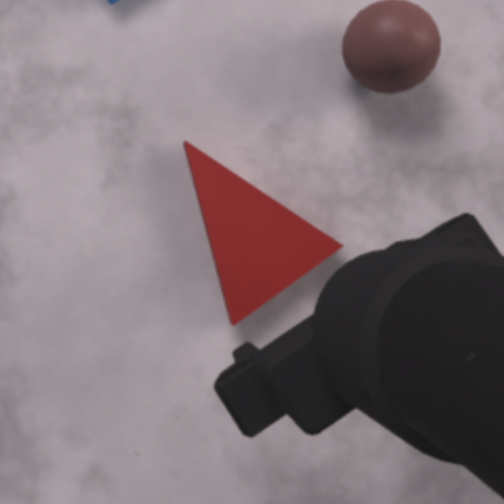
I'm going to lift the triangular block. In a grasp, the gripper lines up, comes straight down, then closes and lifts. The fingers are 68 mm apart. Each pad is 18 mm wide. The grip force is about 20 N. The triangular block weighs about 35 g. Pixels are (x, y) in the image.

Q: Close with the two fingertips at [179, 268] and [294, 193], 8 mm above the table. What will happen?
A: It's held firmly, and lifts cleanly.
